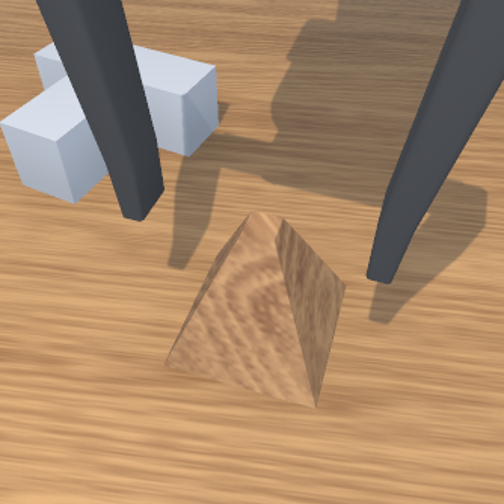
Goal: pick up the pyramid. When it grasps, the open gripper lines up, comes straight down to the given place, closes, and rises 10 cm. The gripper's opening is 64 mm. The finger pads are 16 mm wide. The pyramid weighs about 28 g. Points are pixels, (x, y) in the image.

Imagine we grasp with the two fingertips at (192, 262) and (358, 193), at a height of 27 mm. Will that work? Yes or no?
No
